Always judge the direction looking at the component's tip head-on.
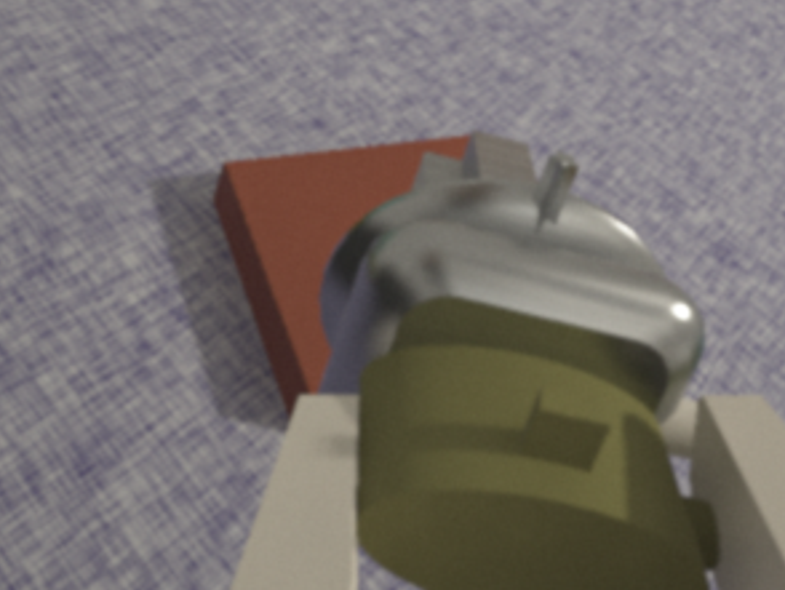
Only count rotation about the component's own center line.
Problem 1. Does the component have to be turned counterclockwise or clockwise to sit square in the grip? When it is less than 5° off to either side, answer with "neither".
Clockwise
